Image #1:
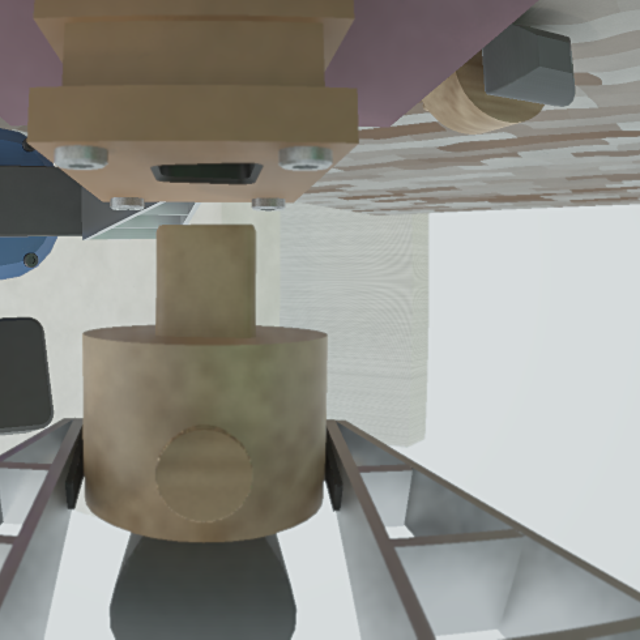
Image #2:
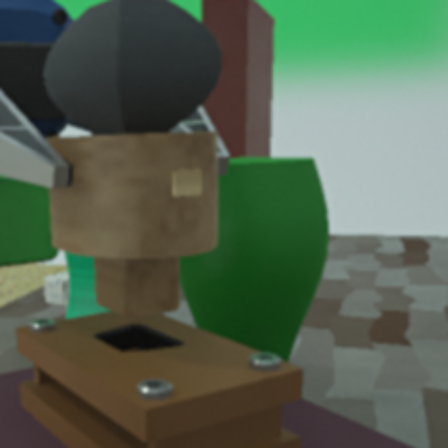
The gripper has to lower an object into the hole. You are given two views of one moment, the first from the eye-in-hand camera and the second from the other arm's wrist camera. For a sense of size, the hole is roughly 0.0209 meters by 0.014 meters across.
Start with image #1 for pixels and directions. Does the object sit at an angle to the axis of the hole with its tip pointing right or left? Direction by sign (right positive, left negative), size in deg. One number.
0

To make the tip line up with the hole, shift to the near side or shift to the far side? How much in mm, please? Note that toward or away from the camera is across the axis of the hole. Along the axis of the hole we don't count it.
0.0 mm

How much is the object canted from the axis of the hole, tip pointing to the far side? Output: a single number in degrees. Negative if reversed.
0

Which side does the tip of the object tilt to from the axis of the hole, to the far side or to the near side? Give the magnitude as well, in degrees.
0°

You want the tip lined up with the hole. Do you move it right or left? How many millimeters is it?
0.0 mm
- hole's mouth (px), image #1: x=206, y=174
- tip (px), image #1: x=205, y=228
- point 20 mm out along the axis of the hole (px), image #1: x=205, y=309
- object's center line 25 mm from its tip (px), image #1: x=204, y=397
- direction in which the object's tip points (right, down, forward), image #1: [0.01, -1.00, 0.02]
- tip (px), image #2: x=134, y=306
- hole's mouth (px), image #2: x=134, y=338
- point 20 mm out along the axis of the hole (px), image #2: x=132, y=256
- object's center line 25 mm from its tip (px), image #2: x=131, y=200
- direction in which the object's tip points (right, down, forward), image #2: [0.04, 0.96, 0.26]
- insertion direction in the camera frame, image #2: [0.04, 0.96, 0.26]
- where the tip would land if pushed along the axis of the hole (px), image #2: x=134, y=338
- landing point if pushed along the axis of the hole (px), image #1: x=206, y=174
